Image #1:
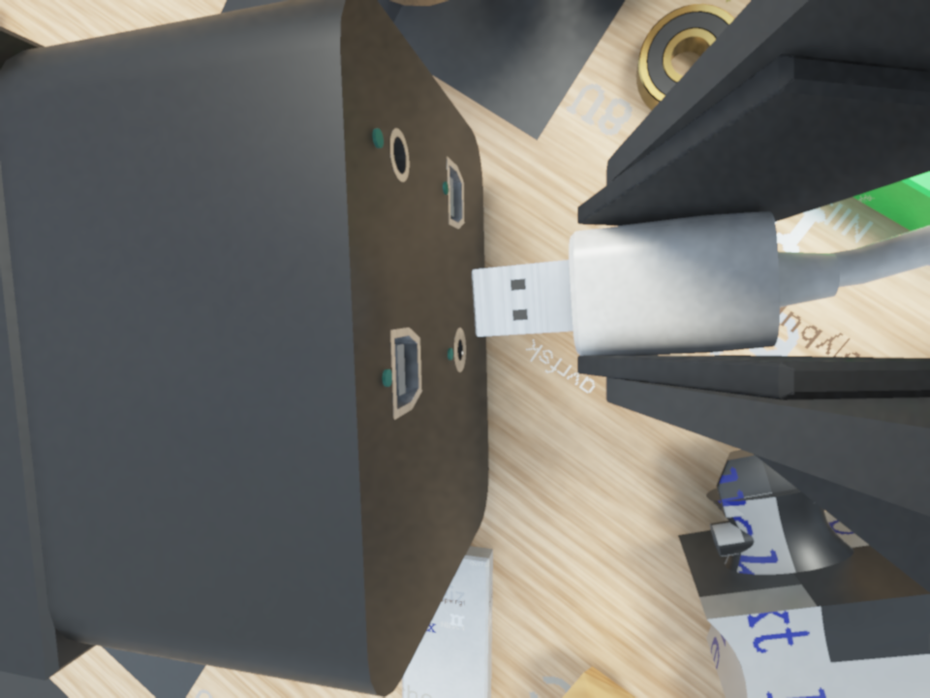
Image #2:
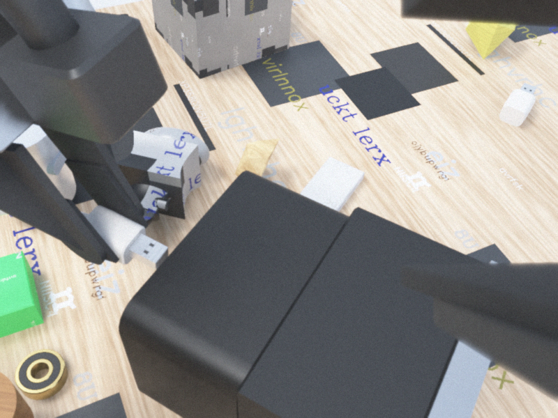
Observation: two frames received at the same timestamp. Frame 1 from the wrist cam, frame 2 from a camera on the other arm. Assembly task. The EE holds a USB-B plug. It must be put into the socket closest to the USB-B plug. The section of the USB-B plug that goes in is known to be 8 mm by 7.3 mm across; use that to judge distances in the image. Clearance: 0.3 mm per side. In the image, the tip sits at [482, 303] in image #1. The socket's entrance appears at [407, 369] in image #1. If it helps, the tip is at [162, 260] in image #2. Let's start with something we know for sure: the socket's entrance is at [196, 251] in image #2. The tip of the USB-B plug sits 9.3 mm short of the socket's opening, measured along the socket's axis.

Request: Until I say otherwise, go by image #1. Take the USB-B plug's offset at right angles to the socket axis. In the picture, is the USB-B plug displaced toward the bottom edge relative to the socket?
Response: No

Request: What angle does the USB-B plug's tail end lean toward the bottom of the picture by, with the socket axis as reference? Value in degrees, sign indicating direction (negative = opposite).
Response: -3

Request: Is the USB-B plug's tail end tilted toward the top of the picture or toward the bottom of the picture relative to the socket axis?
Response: up

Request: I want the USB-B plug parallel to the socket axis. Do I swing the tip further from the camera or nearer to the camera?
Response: nearer

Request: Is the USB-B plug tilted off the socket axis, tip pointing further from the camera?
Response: yes

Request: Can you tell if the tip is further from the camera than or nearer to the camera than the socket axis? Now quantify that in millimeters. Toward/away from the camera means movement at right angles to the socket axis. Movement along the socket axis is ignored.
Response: further, 2.4 mm

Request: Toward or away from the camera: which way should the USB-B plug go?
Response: Toward the camera
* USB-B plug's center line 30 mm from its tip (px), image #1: [747, 282]
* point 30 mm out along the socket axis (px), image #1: [656, 372]
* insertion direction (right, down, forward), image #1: [-0.97, 0.00, 0.24]
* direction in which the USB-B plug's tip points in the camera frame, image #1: [-0.94, 0.05, 0.34]
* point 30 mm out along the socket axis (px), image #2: [130, 217]
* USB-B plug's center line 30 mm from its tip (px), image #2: [94, 225]
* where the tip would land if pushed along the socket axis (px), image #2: [183, 271]
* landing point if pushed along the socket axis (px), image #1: [413, 305]

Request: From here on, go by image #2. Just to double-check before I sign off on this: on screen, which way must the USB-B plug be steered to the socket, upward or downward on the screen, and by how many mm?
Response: Upward, 8.7 mm

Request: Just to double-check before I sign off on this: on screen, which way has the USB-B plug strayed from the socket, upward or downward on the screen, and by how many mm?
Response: Downward, 8.7 mm
